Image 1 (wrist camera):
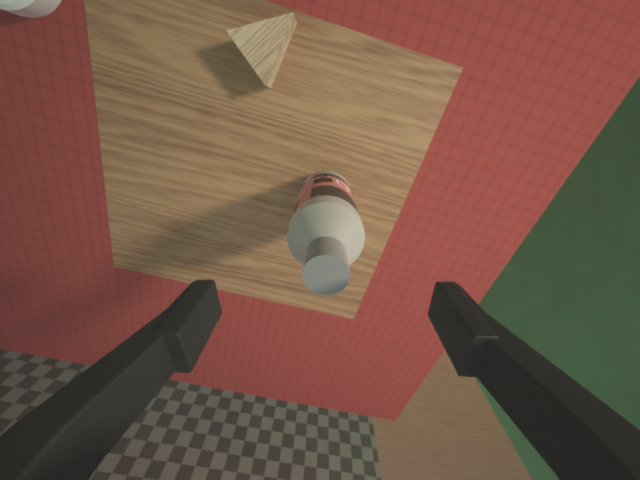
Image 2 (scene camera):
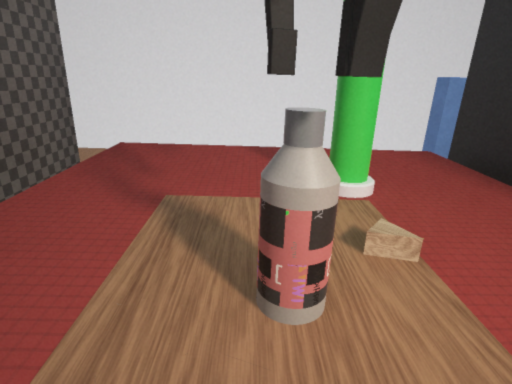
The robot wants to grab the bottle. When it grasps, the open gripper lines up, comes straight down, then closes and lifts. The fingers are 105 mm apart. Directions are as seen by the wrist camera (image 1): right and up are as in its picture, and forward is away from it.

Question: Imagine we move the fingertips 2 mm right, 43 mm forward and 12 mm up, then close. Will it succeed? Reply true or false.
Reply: true

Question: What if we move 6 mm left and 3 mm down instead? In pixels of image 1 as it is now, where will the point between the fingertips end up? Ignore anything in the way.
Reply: (311, 303)

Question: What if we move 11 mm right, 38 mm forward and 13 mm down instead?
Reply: (341, 304)
